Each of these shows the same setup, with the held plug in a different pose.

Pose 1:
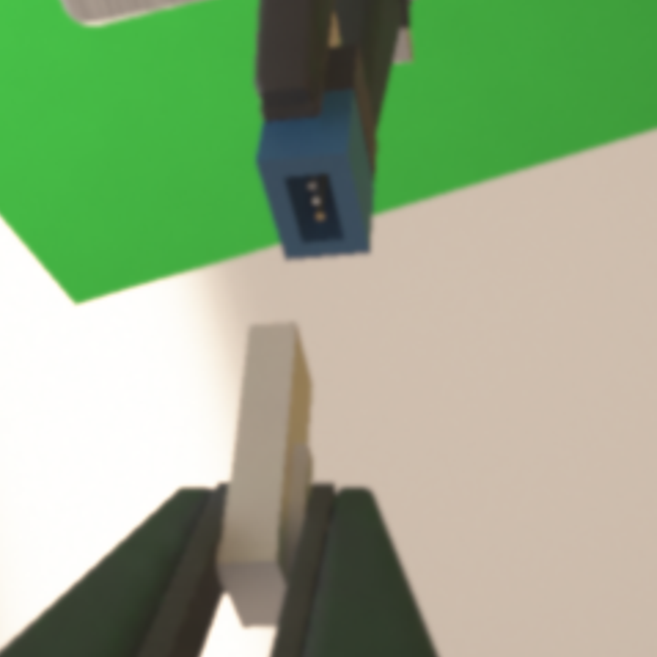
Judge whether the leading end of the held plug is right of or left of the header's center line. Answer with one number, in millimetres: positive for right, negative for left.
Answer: -1.6
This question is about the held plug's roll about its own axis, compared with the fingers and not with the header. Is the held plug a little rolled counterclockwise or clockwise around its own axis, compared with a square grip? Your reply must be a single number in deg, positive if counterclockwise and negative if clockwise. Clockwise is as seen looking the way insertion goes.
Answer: 5.6
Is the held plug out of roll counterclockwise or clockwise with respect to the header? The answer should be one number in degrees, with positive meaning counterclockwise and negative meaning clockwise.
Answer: -2.3
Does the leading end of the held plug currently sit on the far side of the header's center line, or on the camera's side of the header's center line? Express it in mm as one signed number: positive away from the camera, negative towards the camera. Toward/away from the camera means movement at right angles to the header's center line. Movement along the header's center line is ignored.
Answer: -0.3
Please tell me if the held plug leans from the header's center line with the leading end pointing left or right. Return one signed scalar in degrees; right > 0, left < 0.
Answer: -1.5

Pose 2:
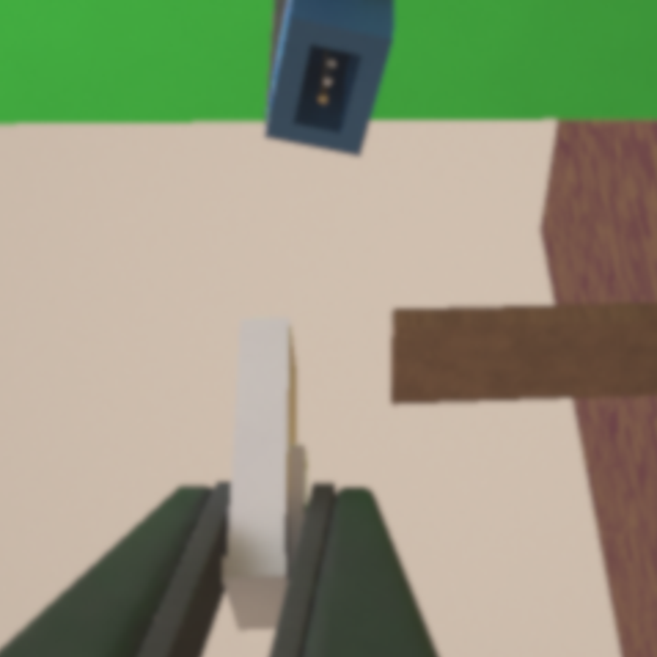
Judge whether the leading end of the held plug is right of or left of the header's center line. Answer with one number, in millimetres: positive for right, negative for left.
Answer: -3.0
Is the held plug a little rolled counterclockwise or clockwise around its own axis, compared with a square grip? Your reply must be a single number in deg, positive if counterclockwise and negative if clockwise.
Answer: -0.2
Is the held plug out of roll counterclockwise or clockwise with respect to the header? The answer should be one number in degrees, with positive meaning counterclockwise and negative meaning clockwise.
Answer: 14.0
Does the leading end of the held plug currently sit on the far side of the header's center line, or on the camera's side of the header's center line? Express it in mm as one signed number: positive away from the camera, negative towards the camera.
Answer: 17.7
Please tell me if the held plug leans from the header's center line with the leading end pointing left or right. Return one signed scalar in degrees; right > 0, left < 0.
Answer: -3.9

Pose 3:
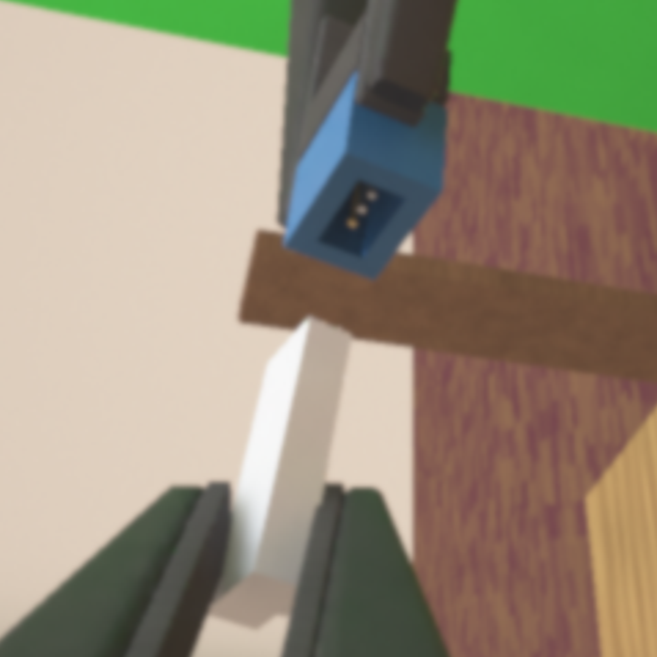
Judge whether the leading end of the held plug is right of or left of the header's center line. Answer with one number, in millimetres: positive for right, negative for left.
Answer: -3.4
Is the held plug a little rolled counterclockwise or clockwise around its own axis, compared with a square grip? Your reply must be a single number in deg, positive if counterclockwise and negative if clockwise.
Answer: -29.4
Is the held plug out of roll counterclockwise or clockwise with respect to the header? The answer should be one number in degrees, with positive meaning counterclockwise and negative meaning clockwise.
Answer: -2.8
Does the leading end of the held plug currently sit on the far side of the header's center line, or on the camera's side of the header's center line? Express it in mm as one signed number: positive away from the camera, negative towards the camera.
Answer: 10.4
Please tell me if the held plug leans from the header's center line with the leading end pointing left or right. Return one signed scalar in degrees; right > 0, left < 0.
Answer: 3.0

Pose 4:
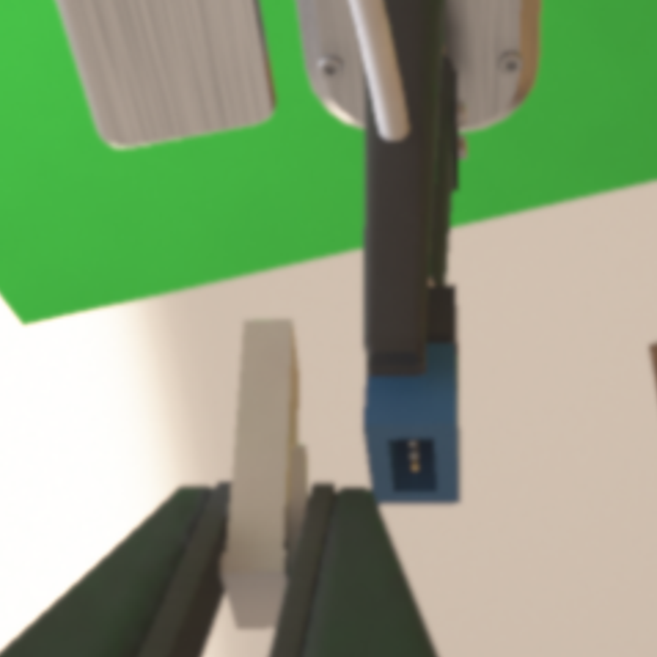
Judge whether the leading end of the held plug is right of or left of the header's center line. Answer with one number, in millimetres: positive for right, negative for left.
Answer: -16.9
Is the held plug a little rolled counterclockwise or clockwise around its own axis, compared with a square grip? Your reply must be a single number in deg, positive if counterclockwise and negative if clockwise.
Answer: -0.1
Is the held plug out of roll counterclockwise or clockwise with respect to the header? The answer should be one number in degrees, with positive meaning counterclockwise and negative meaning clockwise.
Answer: -3.2
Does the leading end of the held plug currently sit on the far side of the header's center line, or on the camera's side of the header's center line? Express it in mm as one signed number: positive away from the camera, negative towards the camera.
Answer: -20.8
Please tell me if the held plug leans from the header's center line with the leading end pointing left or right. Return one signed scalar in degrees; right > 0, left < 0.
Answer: -3.7
